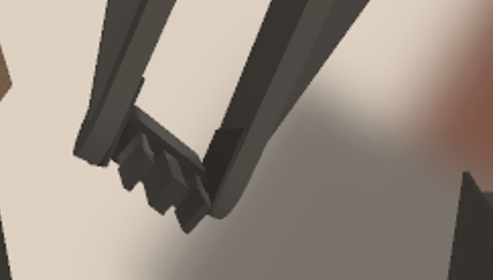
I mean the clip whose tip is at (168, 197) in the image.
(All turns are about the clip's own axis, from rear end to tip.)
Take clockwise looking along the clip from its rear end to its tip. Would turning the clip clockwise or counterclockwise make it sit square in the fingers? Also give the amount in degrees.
13 degrees clockwise

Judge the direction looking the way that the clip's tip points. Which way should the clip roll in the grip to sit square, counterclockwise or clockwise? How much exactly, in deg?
13 degrees clockwise
